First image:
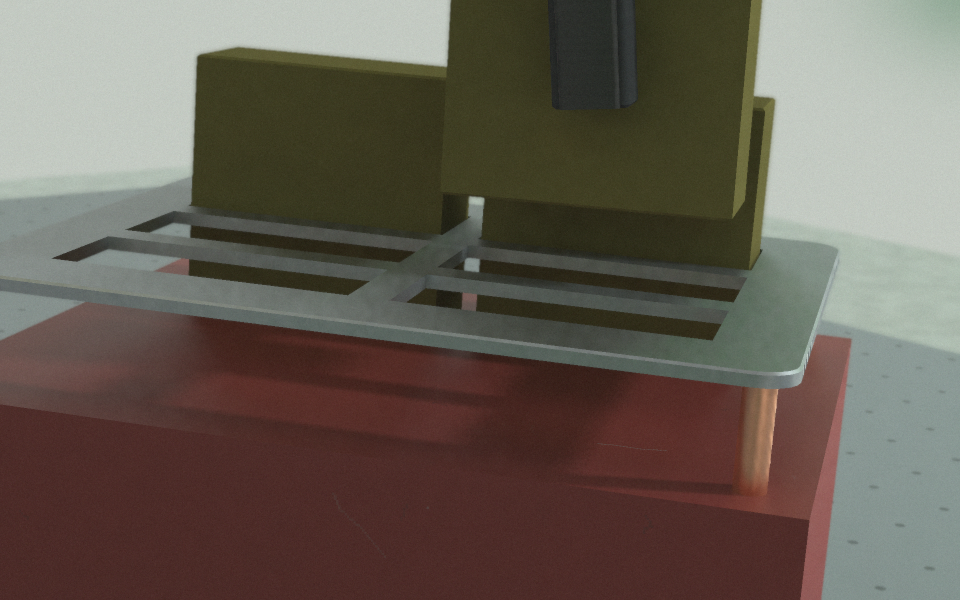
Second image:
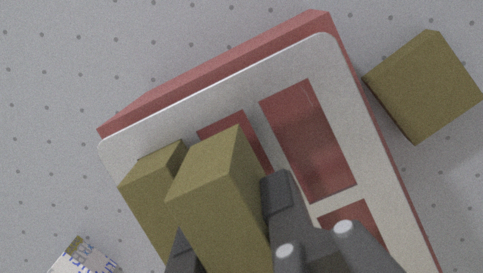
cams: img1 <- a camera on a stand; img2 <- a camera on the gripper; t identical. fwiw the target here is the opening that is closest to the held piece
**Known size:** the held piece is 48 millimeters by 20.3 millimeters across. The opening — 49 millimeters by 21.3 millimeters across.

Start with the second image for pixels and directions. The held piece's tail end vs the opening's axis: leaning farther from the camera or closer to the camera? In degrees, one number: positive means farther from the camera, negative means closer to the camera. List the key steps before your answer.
Leading end at (243, 187)
30 mm back along its center line: (239, 227)
If it were straight, that would be at (239, 226)
The difference has a component of 1.0 px farther from the camera
At about 2.8 px/mm, that's 1.0 / 2.8 = 0.4 mm
Its tail end leans asin(0.4 / 30) = 1° that way, so its leading end points closer to the camera
So: +1

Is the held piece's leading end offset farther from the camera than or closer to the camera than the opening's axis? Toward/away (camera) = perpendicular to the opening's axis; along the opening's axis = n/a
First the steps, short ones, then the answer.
The second image: leading end at (243, 187), opening at (246, 172)
The first image: leading end at (594, 198), opening at (594, 272)
Let g be the gap along the axis, d the offset away from the second image's camera, and s the offset to the right in the second image
s ≈ -0.2 mm
In the second image it looks 6.1 mm out along the axis: 0.37 g + 0.93 d = 6.1
In the first image it looks 12.2 mm out along the axis: 0.98 g + 0.14 d - 0.15 s = 12.2
Solving: g = 12.2 mm, d = 1.7 mm
So: Farther

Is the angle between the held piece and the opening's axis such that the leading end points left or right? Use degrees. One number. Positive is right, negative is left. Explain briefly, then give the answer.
Leading end at (243, 187)
30 mm back along its center line: (239, 227)
If it were straight, that would be at (239, 226)
The difference has a component of 0.7 px right
At about 3.13 px/mm, that's 0.7 / 3.13 = 0.2 mm
Its tail end leans asin(0.2 / 30) = 0° that way
So: 0
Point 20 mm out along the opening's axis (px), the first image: (604, 154)
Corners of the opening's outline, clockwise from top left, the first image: (437, 267), (468, 245), (747, 277), (733, 302)
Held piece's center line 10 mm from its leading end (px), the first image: (598, 139)
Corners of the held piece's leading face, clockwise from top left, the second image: (192, 146), (238, 124), (292, 227), (249, 245)
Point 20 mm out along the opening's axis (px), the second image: (243, 192)
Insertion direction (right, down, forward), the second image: [0.06, -0.29, 0.96]
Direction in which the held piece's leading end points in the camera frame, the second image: [0.06, -0.30, 0.95]
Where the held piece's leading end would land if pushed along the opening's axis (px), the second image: (245, 175)
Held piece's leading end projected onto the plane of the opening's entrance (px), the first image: (588, 270)
